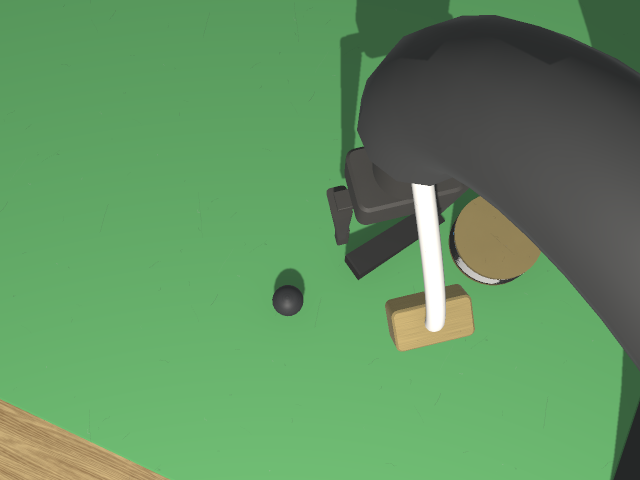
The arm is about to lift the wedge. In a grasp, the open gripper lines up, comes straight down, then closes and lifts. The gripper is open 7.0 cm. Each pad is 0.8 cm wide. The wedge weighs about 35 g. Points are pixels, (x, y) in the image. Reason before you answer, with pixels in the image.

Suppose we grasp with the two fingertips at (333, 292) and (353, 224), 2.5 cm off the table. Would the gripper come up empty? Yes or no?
Way in: clear.
The fingers overlap it by 0.2 cm from their tips.
They only catch its edge, so the first finger pushes it aside.
Answer: Yes
